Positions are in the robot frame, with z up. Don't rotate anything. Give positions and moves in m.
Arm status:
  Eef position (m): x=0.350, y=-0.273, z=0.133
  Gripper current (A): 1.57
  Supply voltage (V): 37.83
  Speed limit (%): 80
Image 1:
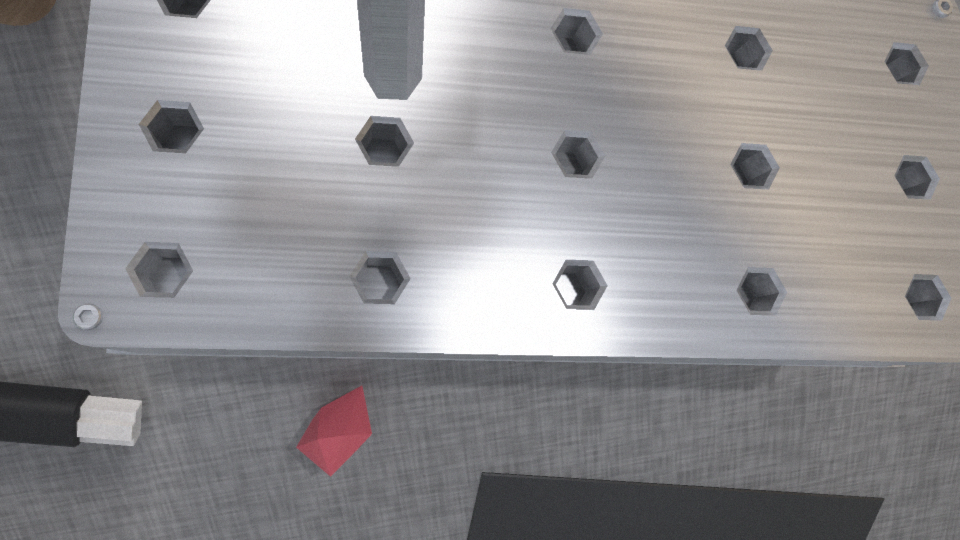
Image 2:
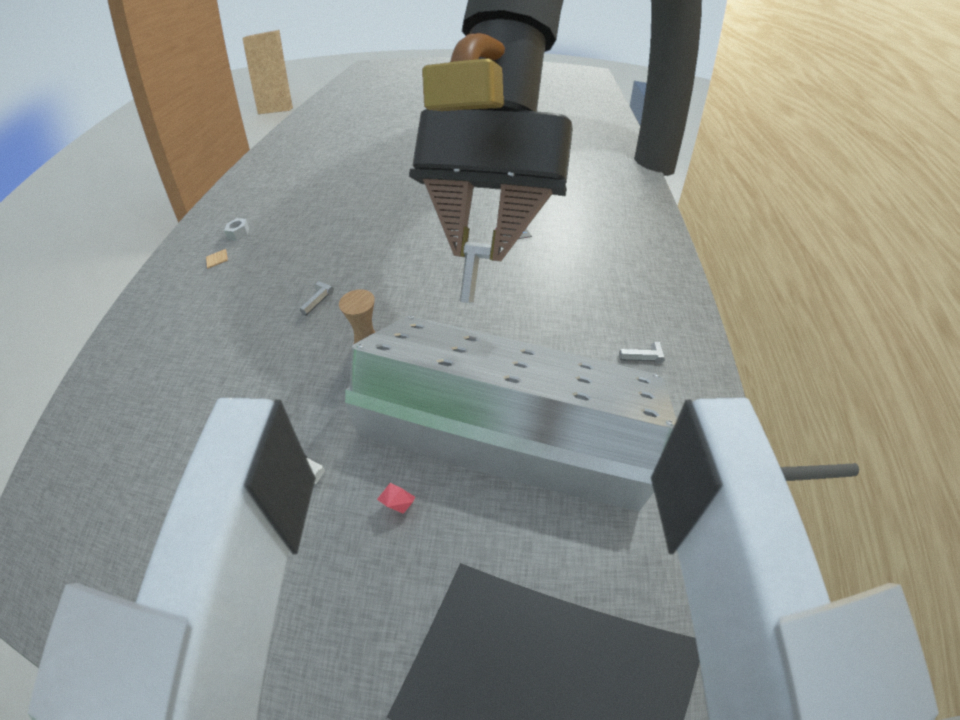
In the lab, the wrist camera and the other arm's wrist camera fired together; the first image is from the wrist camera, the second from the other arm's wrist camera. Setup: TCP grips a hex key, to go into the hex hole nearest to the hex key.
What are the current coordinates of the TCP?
x=0.350, y=-0.273, z=0.133
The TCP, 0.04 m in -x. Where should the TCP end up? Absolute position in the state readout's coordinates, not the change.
x=0.310, y=-0.273, z=0.133
